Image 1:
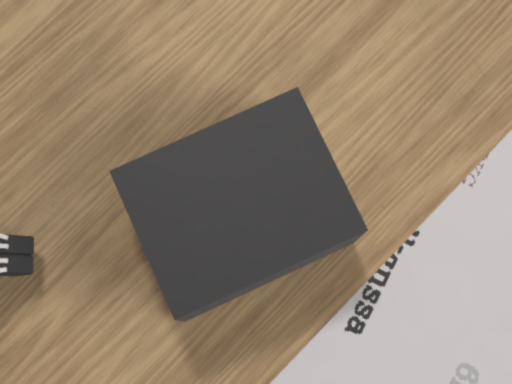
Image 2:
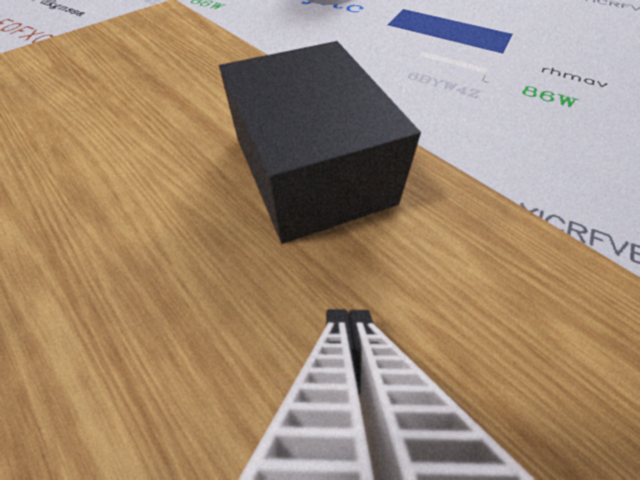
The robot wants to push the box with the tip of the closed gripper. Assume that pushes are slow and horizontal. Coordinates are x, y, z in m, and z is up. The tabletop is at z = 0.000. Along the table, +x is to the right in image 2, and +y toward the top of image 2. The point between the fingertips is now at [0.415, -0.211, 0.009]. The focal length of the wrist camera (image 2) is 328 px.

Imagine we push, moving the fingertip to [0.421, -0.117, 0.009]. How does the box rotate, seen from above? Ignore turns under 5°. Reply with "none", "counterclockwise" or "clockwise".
counterclockwise

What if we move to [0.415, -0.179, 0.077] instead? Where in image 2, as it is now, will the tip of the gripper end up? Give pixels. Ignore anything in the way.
[359, 133]

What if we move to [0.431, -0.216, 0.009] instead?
[390, 340]

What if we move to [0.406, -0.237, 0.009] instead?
[326, 401]
